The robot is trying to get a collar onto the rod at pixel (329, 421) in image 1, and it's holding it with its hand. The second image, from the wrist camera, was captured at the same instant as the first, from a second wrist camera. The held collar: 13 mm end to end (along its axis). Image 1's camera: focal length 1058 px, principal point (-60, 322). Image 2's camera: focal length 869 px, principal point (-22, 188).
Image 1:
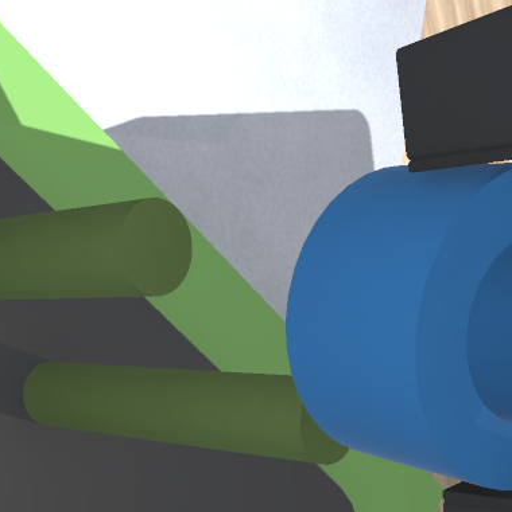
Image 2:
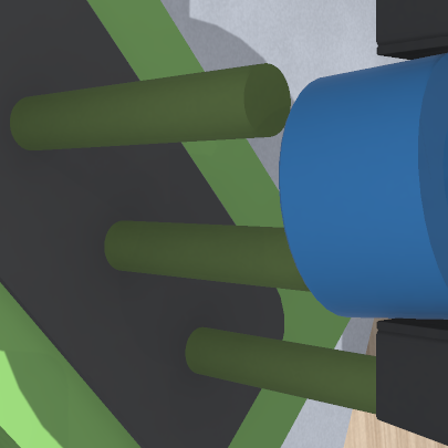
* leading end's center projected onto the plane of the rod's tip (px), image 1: (311, 311)
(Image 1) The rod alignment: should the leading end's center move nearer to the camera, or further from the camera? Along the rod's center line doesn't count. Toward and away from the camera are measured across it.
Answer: further
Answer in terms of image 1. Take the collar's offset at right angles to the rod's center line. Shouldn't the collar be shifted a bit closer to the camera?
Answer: No
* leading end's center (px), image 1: (392, 311)
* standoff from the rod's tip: 8.3 mm
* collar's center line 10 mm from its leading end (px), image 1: (499, 324)
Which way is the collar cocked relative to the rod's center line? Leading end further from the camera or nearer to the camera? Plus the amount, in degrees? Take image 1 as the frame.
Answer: further, 6 degrees
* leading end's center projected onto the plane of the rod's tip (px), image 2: (271, 195)
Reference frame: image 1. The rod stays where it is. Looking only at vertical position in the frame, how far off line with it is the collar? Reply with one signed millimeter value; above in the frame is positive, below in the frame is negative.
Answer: +10.1 mm
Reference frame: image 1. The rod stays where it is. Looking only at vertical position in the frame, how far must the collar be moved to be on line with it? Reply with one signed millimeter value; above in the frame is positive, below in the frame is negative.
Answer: -10.1 mm
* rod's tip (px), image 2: (267, 100)
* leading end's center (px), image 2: (340, 196)
